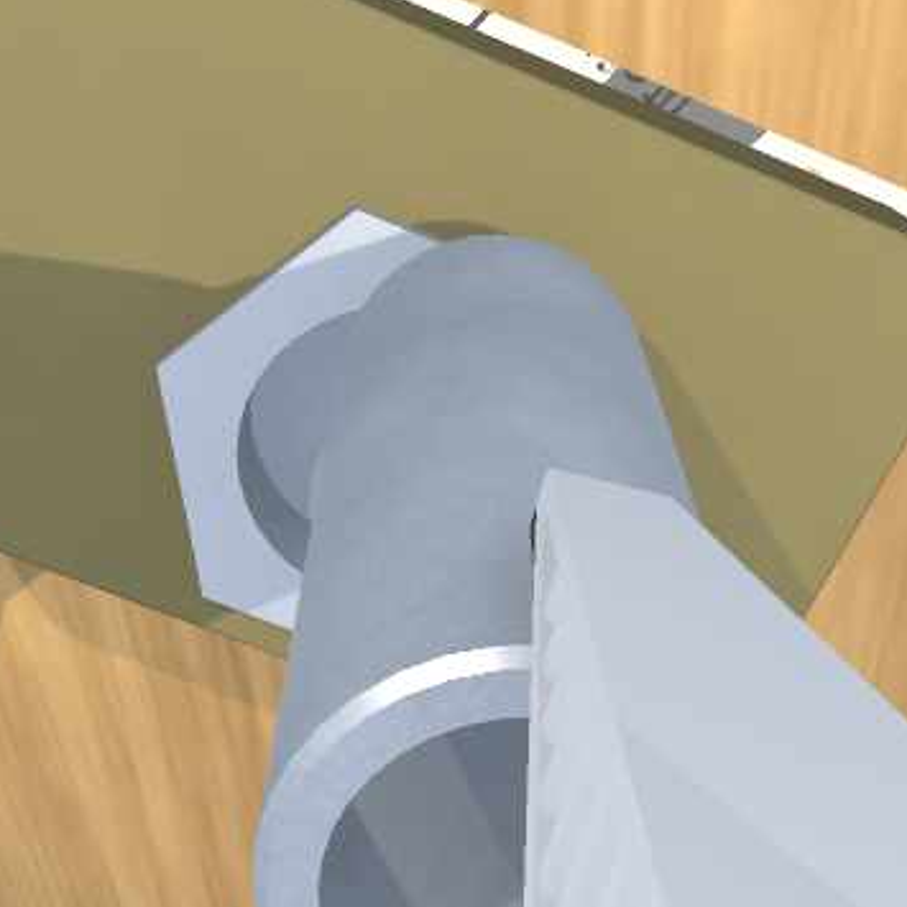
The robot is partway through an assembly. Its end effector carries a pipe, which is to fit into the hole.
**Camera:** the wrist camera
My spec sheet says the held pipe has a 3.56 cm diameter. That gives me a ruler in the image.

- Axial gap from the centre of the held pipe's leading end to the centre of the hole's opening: 12.0 mm
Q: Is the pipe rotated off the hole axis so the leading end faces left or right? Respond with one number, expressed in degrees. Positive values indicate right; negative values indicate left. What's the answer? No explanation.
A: 0
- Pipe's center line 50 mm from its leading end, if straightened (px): (503, 559)
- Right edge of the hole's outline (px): (549, 460)
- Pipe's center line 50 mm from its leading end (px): (503, 556)
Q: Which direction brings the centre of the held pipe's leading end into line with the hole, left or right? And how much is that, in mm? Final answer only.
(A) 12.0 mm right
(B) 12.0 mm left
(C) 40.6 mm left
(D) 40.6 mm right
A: B
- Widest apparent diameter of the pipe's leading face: 305 px
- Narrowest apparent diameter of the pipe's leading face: 290 px
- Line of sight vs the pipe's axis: 18°
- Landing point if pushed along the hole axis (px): (488, 355)
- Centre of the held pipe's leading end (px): (491, 386)
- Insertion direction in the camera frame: [0.06, -0.46, 0.88]
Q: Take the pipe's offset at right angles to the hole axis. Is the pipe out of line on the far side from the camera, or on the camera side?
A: On the camera side, 13.7 mm.
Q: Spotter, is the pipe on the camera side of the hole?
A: Yes
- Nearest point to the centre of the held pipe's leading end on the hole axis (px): (389, 495)
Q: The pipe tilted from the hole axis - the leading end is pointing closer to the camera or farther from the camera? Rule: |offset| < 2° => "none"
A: none
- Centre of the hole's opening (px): (392, 460)
